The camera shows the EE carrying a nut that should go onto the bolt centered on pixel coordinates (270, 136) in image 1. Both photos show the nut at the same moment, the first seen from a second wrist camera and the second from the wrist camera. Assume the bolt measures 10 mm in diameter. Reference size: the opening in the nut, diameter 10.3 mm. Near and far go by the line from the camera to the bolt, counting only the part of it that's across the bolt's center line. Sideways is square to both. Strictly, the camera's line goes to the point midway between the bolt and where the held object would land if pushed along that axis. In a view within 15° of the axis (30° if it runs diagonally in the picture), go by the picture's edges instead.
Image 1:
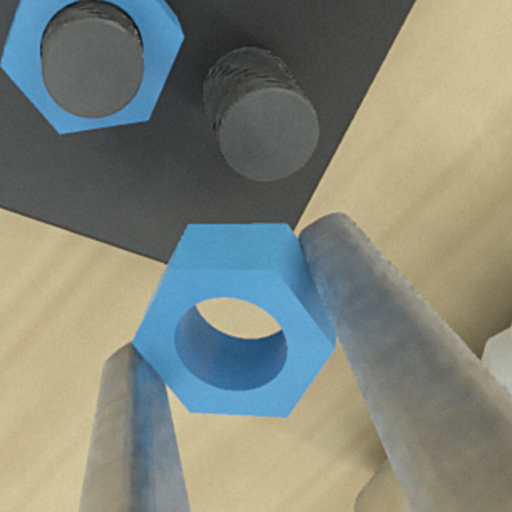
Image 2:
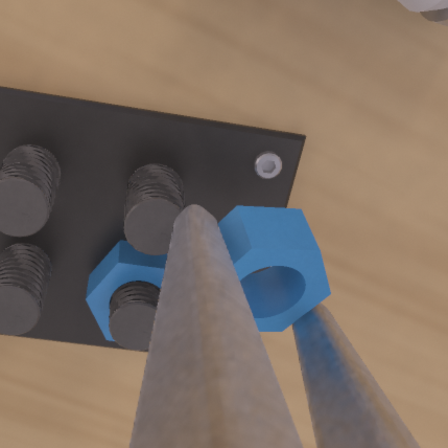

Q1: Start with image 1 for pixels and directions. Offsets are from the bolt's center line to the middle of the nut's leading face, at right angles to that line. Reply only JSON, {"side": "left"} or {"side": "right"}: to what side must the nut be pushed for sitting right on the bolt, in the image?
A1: {"side": "right"}
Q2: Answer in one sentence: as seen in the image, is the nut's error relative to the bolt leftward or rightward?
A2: Its error is leftward.
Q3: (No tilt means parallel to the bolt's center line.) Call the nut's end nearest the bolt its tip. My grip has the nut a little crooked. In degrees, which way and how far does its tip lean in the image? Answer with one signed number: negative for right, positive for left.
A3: -17°
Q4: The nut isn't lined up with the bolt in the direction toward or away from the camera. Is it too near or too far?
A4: Too far
